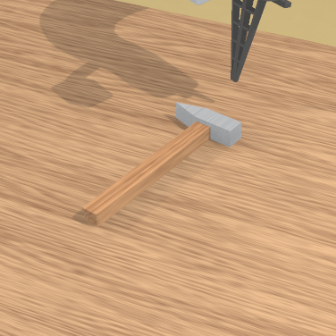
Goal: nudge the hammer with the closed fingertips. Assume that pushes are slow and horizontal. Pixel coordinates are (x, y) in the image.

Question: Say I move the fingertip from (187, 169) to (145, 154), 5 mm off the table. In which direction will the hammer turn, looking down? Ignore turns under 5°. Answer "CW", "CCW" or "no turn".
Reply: CW
